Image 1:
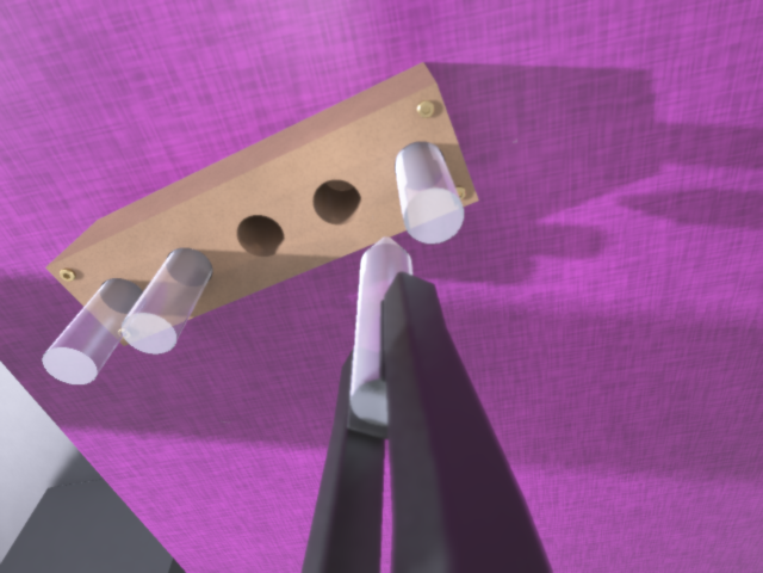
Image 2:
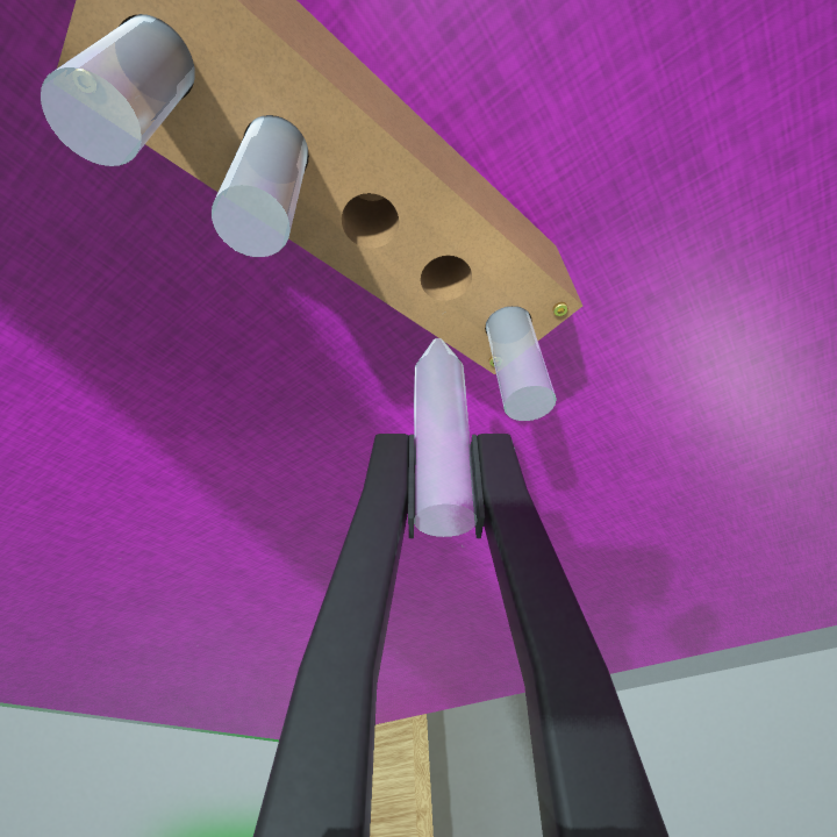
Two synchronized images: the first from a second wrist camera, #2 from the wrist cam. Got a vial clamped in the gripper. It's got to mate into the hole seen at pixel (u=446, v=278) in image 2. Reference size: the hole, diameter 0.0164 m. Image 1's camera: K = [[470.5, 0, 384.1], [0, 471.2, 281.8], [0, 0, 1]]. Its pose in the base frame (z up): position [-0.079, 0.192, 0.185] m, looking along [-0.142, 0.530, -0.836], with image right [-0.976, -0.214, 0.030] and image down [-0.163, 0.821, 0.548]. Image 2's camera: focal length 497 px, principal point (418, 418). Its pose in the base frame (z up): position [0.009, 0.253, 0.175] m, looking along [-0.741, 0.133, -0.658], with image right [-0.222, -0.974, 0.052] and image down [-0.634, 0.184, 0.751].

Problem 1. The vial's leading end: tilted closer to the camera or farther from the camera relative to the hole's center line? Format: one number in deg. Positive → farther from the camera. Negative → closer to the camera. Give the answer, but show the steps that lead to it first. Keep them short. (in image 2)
Leading end at (438, 342)
50 mm back along its center line: (443, 463)
If it were straight, that would be at (452, 464)
The difference has a component of 2.2 px closer to the camera
At about 2.2 px/mm, that's 2.2 / 2.2 = 1.0 mm
Its rear end leans asin(1.0 / 50) = 1° that way, so its leading end points farther from the camera
Final answer: 1
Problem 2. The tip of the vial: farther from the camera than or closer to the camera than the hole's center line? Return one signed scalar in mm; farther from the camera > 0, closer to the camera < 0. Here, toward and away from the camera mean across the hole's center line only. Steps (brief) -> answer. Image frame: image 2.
Image 2: leading end at (438, 342), hole at (446, 278)
Image 1: leading end at (386, 241), hole at (337, 202)
Let g be the gap along the axis, d the offset away from image 2's camera, and s the offset to the right in image 2
s ≈ -5.4 mm
In image 2 it looks 19.8 mm out along the axis: 0.55 g + 0.83 d + 0.02 s = 19.8
In image 1 it looks 17.7 mm across the axis (right is positive): 0.99 d + 0.12 s = 17.7
Solving: g = 8.2 mm, d = 18.5 mm
Final answer: 18.5
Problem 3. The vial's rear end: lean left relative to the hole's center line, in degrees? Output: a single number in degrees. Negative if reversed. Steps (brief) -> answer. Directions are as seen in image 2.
Leading end at (438, 342)
50 mm back along its center line: (443, 463)
If it were straight, that would be at (452, 464)
The difference has a component of 9.3 px left
At about 3.75 px/mm, that's 9.3 / 3.75 = 2.5 mm
Its rear end leans asin(2.5 / 50) = 3° that way, so its leading end points right
Final answer: 3
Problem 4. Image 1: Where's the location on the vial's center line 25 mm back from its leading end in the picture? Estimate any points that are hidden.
(386, 286)
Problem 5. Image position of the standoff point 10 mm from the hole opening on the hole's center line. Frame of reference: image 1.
(335, 215)
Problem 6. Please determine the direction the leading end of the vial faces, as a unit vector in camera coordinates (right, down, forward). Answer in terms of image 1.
[0.00, -0.58, 0.81]
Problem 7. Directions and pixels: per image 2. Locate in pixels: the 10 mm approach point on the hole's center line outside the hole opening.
(449, 297)
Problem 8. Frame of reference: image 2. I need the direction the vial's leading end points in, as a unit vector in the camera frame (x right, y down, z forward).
[0.00, -0.74, 0.67]
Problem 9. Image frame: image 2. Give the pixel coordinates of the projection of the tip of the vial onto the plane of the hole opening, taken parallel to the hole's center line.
(436, 327)
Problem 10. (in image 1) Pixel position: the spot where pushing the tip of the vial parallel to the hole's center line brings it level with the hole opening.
(385, 230)
